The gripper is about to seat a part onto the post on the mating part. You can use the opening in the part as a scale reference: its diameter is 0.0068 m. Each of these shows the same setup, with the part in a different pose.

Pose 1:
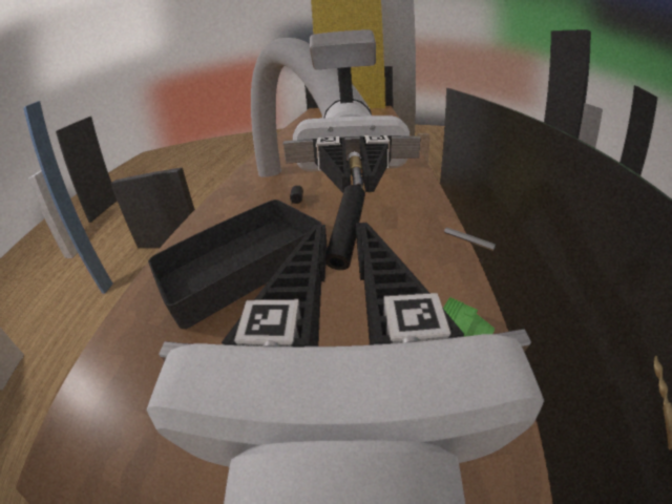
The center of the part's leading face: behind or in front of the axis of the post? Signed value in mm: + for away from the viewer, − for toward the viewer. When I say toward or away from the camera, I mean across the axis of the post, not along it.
-1.1
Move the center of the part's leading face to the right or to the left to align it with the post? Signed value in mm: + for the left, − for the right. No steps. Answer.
-2.7
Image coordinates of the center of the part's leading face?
[354, 192]

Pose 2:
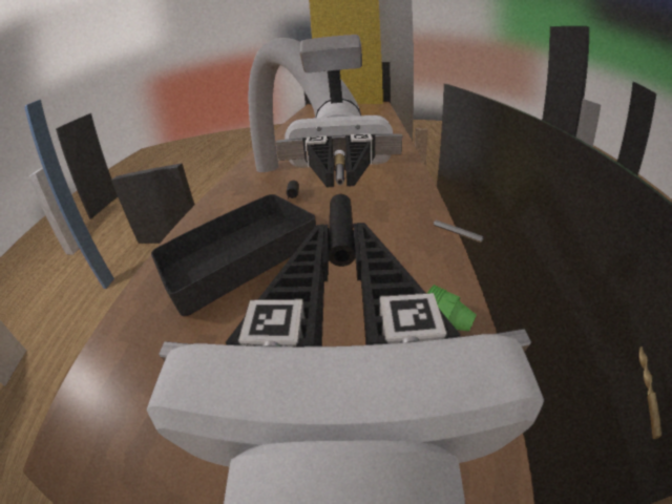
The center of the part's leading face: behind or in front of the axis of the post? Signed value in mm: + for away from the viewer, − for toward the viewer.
0.1
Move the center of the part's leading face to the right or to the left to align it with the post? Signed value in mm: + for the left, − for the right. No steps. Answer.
0.0
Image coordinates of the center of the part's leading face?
[340, 203]

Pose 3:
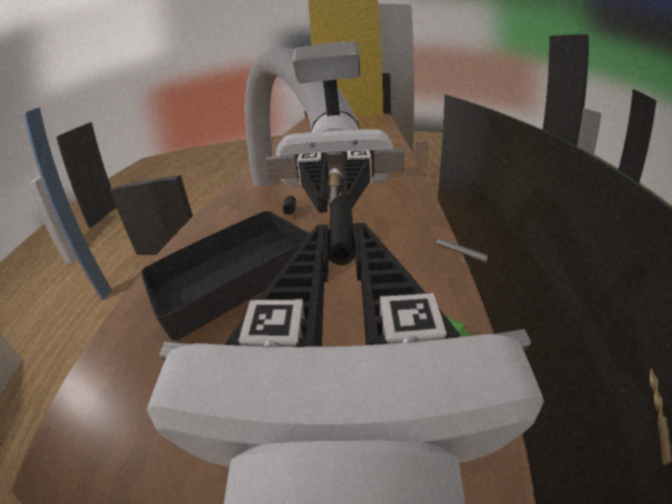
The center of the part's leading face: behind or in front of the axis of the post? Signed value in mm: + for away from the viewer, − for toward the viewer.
-1.3
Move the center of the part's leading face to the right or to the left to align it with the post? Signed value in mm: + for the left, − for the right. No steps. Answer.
4.1
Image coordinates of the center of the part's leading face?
[340, 205]

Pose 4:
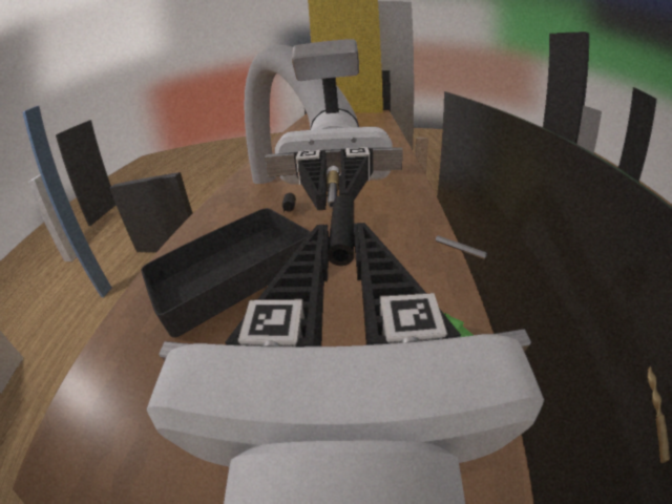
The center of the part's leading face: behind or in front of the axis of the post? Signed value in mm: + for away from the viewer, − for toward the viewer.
-1.3
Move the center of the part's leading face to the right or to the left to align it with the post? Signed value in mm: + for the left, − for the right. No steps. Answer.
6.6
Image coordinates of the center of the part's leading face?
[343, 204]

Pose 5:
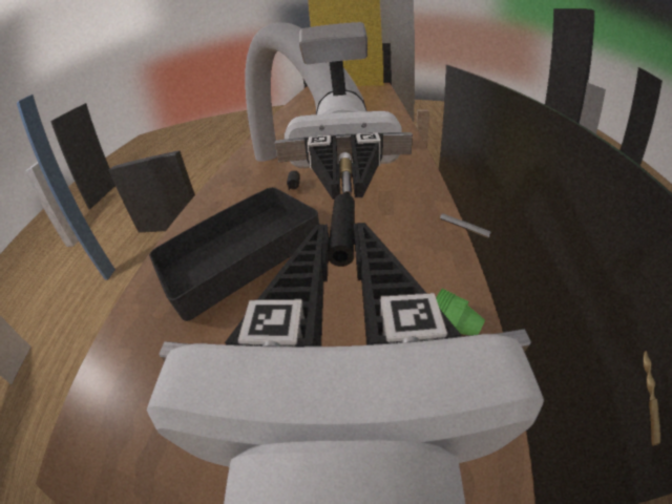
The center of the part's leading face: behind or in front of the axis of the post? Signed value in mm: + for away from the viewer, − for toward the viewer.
0.1
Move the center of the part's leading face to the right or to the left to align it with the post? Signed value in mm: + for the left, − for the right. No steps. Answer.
-2.0
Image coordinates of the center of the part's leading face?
[344, 202]

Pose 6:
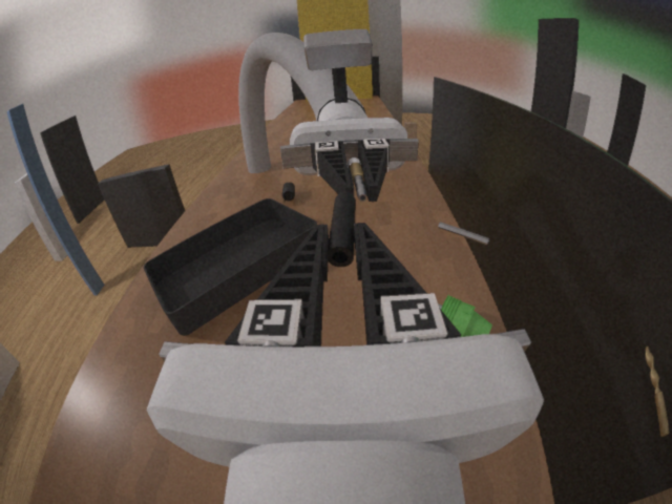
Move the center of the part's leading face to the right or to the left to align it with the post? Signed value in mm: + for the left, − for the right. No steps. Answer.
-10.1
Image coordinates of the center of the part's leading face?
[345, 201]
